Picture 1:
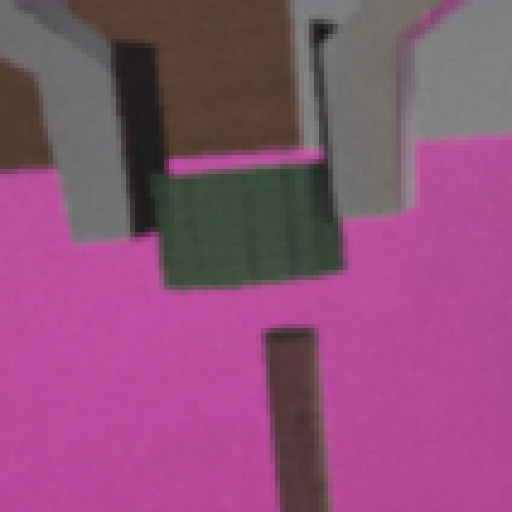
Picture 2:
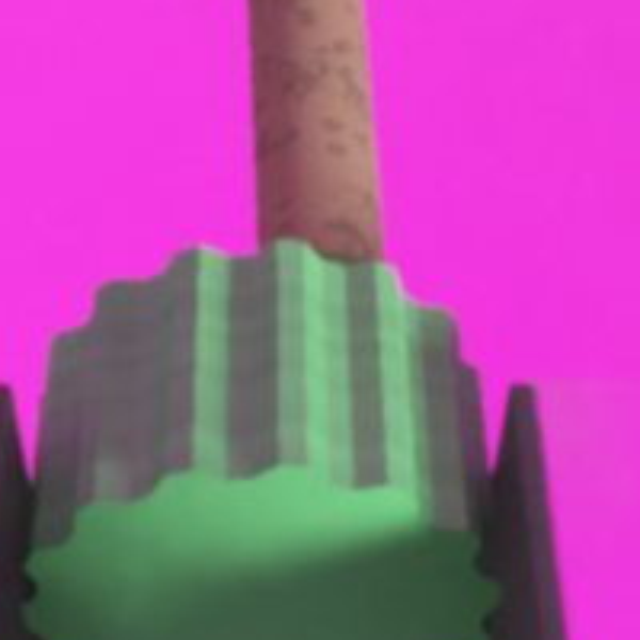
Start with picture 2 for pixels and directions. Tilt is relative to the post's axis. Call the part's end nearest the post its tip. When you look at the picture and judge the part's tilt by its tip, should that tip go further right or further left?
The tip should go further left.

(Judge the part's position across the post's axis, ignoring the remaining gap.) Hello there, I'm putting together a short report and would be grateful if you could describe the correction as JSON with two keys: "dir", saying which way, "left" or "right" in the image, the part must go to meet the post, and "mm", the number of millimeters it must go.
{"dir": "right", "mm": 4.1}

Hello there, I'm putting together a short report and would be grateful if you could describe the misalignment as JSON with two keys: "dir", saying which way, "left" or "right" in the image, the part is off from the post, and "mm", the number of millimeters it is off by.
{"dir": "left", "mm": 4.1}

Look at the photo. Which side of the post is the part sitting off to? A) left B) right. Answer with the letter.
A

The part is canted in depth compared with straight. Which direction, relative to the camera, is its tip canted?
Away from the camera
